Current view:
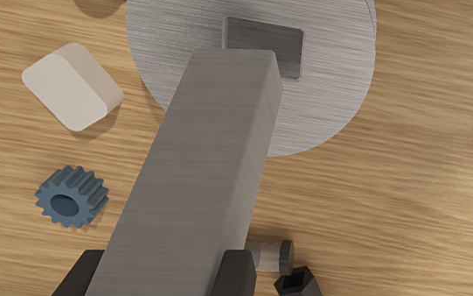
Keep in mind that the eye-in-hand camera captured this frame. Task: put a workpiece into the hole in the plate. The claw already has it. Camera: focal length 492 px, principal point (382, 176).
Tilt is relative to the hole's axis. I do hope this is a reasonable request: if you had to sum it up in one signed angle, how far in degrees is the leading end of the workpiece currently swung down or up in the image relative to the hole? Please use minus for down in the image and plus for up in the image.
+21°
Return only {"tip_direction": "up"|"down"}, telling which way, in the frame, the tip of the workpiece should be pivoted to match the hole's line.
{"tip_direction": "down"}
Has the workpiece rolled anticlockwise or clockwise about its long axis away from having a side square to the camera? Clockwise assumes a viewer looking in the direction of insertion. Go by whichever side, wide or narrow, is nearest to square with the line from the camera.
Anticlockwise
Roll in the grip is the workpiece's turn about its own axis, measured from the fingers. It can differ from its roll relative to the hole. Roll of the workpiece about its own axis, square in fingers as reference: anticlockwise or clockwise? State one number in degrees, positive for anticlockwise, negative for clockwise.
1
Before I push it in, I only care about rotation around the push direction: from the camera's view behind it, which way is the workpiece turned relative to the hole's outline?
Counterclockwise
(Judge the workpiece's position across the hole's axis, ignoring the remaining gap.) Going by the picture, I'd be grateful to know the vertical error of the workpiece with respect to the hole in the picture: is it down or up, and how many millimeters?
Down, 4 mm
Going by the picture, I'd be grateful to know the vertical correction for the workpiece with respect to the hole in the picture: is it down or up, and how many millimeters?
Up, 4 mm
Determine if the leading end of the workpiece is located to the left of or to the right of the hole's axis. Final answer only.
Left
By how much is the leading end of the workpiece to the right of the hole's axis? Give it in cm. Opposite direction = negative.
-0.6
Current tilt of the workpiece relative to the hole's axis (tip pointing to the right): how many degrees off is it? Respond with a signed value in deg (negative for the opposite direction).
3
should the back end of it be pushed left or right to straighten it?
right
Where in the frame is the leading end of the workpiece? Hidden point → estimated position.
(240, 71)
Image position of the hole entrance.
(262, 50)
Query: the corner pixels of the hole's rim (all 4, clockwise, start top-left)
(224, 16), (303, 30), (298, 81), (223, 68)
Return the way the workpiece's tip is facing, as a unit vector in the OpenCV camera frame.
[0.05, -0.79, 0.61]
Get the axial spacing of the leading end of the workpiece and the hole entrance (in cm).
1.3 cm
